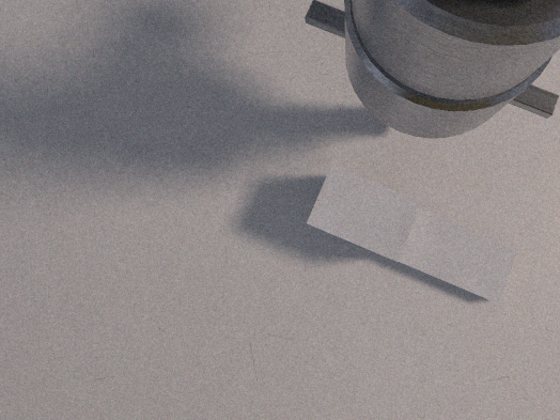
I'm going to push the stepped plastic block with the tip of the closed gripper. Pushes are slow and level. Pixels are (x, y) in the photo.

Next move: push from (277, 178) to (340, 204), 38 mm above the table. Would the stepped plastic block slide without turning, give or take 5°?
Yes.
